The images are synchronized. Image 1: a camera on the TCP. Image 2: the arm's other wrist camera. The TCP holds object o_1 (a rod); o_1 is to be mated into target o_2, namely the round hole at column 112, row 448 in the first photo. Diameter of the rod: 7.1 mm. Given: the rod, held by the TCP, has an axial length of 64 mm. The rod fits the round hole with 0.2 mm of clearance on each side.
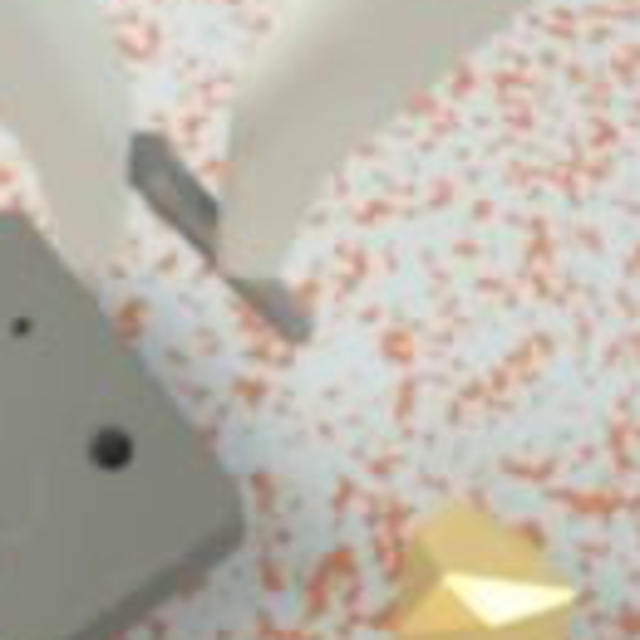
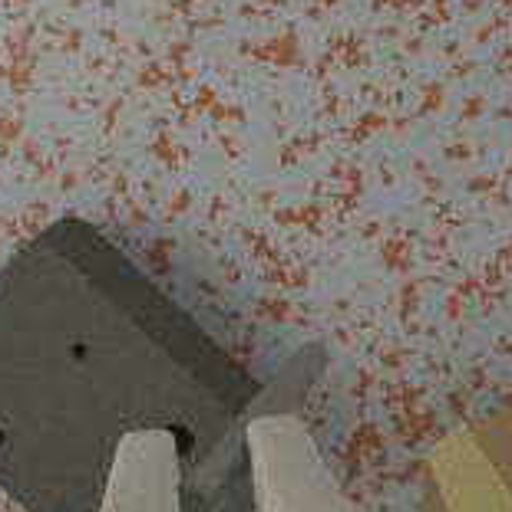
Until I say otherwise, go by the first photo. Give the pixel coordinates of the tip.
(295, 326)

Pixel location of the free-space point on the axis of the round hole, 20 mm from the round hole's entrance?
(90, 418)

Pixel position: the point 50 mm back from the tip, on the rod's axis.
(185, 203)

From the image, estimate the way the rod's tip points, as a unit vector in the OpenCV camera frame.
[0.44, 0.21, 0.87]

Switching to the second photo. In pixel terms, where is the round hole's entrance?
(177, 442)

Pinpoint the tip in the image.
(312, 358)

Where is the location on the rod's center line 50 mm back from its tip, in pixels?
(224, 466)

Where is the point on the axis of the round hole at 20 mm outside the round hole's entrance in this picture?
(163, 482)

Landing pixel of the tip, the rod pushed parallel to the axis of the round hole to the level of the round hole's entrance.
(312, 344)

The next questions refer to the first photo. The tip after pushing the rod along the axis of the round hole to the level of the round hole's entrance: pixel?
(296, 344)

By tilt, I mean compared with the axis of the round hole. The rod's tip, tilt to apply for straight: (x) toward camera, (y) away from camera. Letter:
y

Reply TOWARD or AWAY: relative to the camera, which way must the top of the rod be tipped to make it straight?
TOWARD

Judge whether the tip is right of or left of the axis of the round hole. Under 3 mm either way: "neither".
right

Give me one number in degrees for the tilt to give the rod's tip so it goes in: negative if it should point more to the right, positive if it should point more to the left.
+15°

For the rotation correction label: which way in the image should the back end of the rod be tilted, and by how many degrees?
Right, 15°

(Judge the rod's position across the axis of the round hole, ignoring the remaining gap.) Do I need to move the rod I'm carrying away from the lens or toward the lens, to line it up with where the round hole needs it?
I need to move it toward the lens.
